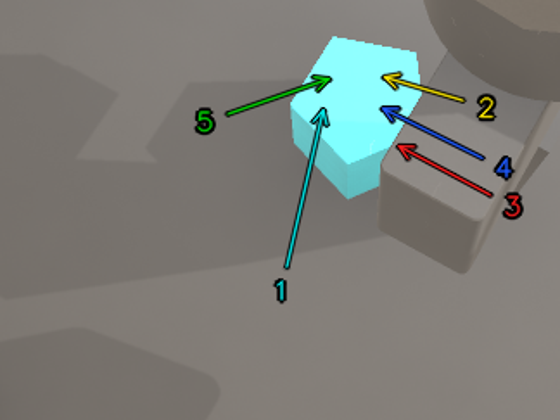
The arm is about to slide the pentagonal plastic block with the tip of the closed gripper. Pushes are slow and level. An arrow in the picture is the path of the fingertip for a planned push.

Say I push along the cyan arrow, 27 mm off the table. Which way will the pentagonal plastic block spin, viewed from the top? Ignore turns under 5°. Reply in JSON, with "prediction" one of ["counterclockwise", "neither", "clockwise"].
{"prediction": "clockwise"}
